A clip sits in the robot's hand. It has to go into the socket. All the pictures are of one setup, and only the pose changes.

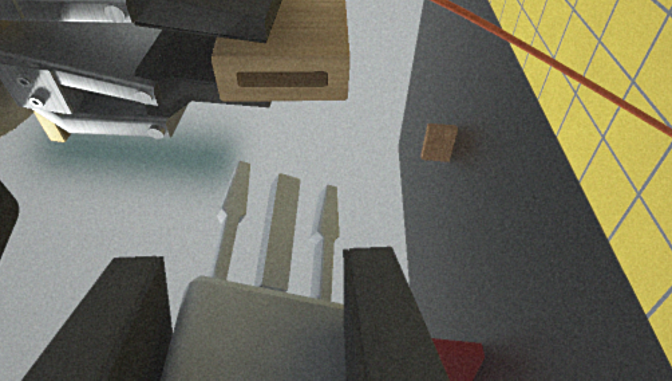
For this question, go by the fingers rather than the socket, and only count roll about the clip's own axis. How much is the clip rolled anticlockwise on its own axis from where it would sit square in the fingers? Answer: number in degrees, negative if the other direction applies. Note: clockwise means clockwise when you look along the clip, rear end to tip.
-22
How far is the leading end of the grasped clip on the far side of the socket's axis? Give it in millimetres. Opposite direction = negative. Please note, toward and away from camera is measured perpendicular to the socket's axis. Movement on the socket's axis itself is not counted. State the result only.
-2.7

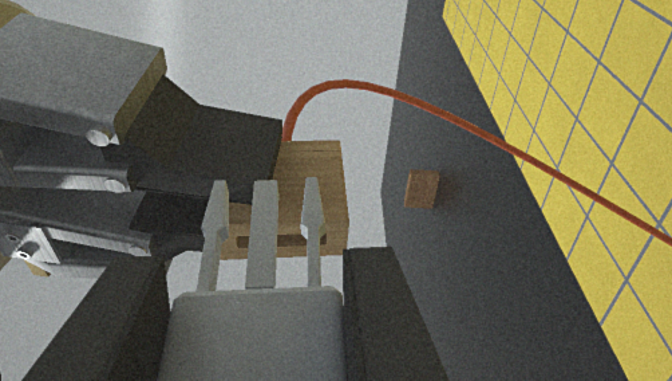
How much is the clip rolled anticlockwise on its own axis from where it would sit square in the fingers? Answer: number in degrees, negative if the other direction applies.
0
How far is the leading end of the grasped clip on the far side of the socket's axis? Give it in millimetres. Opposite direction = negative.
-27.5

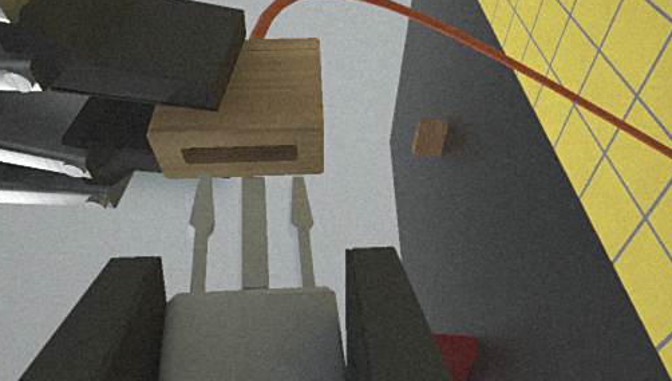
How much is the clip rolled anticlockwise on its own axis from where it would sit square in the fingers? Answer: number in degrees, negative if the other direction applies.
-15
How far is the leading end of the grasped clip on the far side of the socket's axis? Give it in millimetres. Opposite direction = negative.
2.0

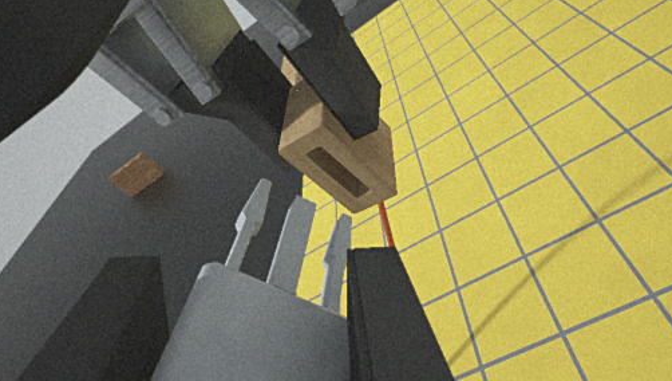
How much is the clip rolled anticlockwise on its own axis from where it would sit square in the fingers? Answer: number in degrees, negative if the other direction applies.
-23
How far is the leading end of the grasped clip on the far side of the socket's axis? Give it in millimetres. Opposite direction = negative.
-16.3

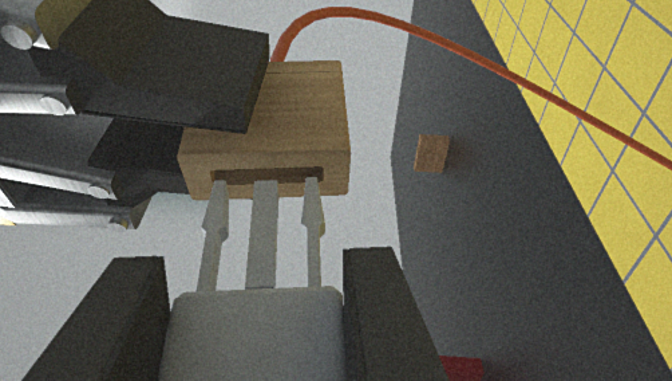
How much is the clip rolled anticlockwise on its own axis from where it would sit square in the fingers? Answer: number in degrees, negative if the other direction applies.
0
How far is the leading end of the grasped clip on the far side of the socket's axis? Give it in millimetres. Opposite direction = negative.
0.0

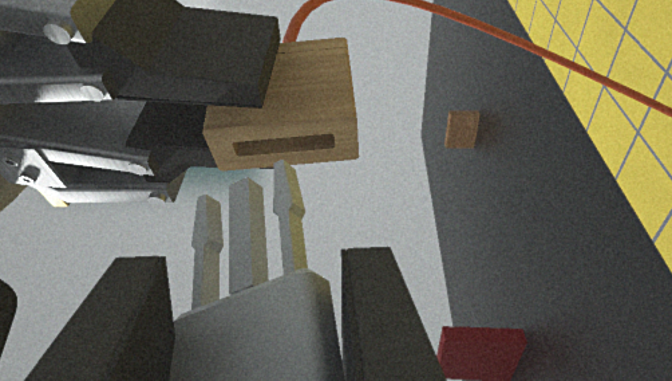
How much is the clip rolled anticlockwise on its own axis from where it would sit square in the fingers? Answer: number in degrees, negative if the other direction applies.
28
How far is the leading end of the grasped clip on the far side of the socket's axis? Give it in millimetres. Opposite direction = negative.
-3.5

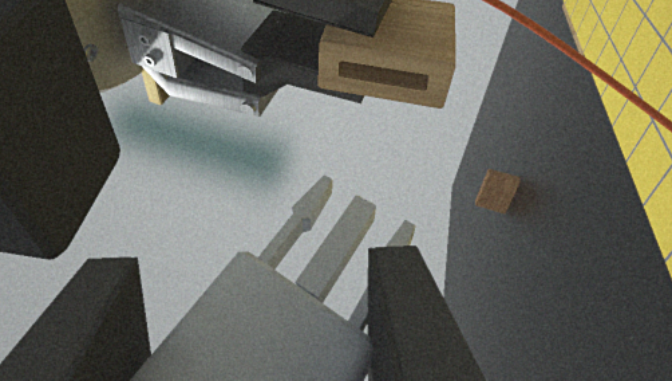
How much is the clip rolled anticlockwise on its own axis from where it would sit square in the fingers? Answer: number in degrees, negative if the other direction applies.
-1
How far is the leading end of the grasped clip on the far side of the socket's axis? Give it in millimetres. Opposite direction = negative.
1.7

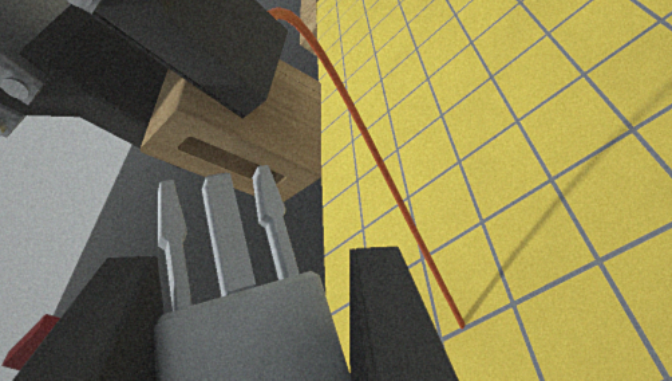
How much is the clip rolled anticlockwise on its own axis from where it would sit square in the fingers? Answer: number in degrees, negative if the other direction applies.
-21
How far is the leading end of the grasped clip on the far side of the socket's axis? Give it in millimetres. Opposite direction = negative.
-1.6
